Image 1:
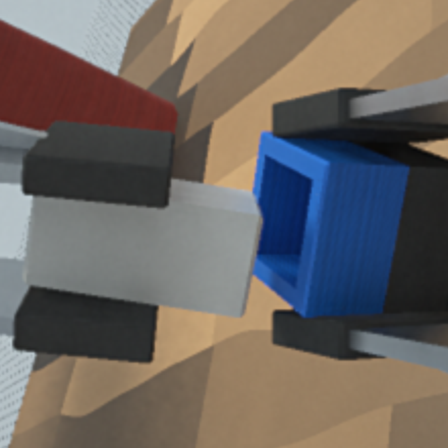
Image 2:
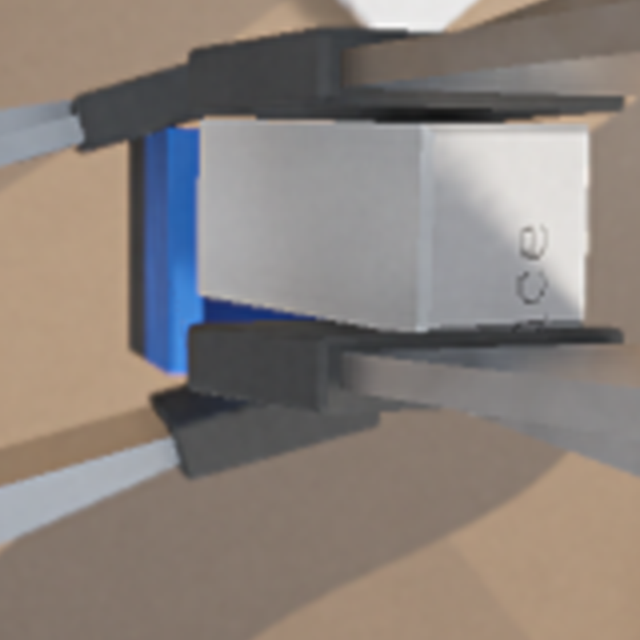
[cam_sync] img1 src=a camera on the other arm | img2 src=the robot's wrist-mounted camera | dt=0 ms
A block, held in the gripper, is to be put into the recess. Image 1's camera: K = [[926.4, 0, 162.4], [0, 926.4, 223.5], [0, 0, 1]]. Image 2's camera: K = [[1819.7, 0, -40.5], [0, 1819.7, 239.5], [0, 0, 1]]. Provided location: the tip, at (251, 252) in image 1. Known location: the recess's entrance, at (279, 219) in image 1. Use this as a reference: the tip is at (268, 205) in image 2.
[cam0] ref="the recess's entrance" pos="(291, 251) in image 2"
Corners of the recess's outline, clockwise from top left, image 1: (265, 154), (313, 179), (295, 289), (250, 254)
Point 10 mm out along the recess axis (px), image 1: (215, 217)
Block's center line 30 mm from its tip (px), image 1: (39, 219)
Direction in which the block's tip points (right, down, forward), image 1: [0.99, 0.16, 0.01]
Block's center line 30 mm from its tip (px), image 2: (506, 228)
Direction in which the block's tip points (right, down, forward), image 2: [-0.39, -0.07, 0.92]
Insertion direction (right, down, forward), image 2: [-0.06, -0.03, 1.00]
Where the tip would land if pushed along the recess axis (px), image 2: (255, 204)
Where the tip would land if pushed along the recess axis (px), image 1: (285, 253)
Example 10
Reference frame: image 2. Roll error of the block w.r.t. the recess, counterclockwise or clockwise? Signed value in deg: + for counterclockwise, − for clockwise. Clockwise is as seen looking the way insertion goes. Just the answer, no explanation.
0
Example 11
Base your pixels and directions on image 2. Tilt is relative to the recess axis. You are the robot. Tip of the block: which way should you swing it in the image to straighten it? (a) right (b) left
a
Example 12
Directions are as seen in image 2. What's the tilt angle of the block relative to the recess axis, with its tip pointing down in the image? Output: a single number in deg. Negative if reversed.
-2
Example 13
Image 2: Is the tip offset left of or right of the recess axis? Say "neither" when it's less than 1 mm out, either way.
Left
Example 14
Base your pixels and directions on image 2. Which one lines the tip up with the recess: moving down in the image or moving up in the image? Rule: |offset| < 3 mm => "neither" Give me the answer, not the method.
Down
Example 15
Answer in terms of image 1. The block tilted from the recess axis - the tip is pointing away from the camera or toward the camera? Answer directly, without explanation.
Toward
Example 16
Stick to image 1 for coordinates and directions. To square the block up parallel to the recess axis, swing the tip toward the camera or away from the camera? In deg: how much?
Away, 19°
